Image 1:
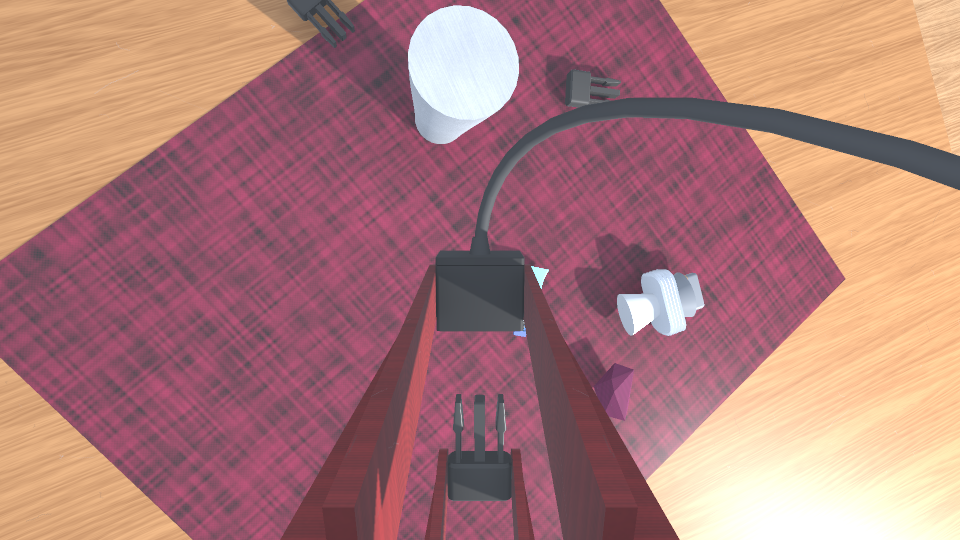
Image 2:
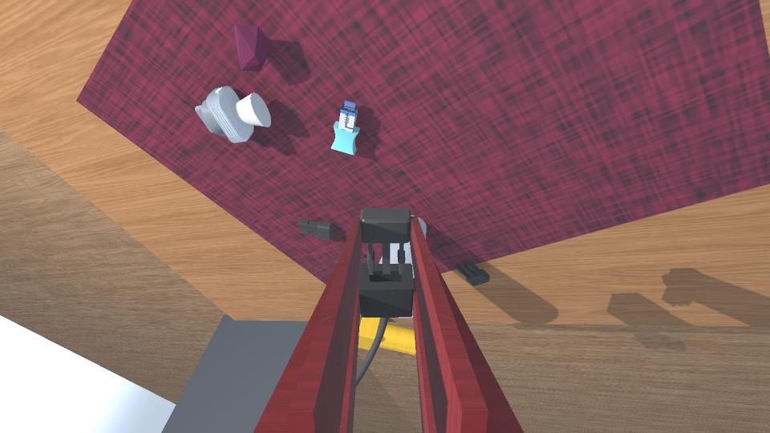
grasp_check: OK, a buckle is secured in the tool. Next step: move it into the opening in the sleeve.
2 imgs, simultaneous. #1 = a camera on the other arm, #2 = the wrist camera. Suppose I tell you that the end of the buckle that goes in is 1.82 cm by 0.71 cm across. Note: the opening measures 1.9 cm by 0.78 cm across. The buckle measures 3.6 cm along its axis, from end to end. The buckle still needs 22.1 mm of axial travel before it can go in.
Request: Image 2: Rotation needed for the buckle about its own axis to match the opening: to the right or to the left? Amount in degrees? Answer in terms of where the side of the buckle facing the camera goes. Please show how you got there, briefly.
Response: Across its tip, its midline runs from (369, 269) to (402, 269)
Matched to the opening, that would run from (369, 269) to (402, 269)
So it's rolled about 0°
Answer: 0°
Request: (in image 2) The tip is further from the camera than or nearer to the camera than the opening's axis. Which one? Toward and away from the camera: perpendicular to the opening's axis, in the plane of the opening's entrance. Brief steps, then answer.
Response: Image 2: tip at (386, 269), opening at (386, 276)
Image 1: tip at (479, 398), opening at (480, 323)
Let g be the gap along the axis, d the offset away from image 2's camera, and s the offset to the right in image 2
s ≈ 0.1 mm
In image 2 it looks 3.3 mm out along the axis: 0.66 g + 0.75 d = 3.3
In image 1 it looks 25.4 mm out along the axis: 0.96 g - 0.28 d = 25.4
Solving: g = 22.1 mm, d = -15.0 mm
Answer: Nearer
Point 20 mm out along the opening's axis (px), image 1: (480, 375)
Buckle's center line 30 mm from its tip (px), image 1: (479, 478)
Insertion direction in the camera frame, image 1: [0.00, -0.99, -0.17]
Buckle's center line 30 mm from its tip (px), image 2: (385, 223)
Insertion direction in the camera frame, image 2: [0.01, 0.77, 0.64]
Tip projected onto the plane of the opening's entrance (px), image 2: (386, 297)
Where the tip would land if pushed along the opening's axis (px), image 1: (479, 336)
